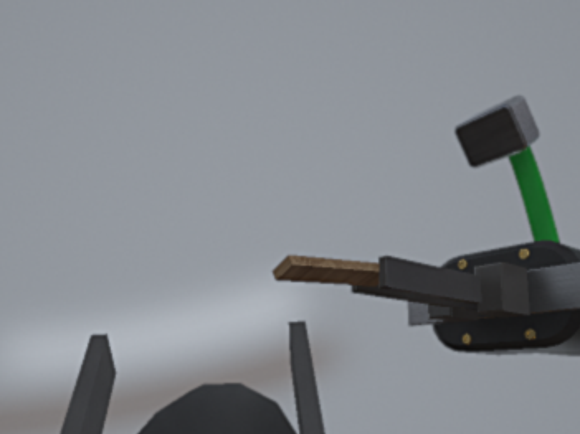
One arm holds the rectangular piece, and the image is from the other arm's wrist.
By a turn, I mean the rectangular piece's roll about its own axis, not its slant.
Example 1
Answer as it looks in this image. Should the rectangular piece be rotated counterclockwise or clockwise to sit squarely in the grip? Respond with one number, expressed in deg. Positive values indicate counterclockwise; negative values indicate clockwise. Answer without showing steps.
-25
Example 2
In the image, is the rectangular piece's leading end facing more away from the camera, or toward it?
toward
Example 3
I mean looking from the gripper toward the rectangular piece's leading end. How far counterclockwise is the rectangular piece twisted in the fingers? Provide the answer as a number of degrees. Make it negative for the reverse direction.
-25
